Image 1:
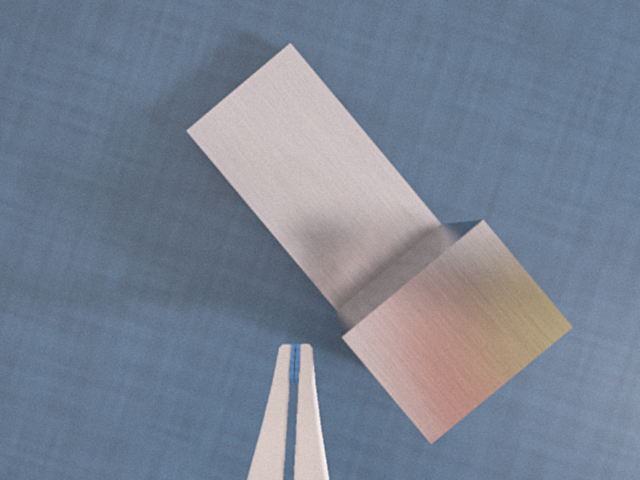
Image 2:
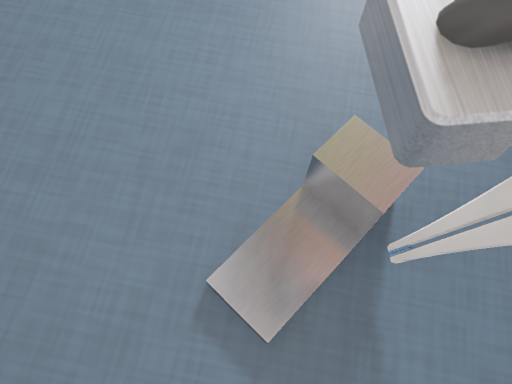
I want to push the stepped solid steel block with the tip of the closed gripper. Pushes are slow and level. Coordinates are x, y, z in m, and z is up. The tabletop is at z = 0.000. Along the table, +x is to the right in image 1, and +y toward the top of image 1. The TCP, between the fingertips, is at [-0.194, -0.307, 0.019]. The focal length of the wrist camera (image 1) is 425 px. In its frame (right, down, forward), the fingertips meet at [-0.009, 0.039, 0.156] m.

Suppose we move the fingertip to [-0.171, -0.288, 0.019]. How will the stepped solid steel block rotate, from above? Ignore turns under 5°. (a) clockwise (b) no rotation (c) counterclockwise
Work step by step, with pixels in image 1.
The push goes from [296, 347] to [359, 295].
In image 1, it goes mostly right.
The center of mass is at [392, 268].
The push's line passes through the center of mass.
Pushing right, through the center of mass, slides it with almost no turn.
Answer: b

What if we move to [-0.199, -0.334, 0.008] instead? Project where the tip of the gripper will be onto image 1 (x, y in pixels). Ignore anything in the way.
[286, 409]

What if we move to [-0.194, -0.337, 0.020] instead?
[295, 431]

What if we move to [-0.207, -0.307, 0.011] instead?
[265, 341]
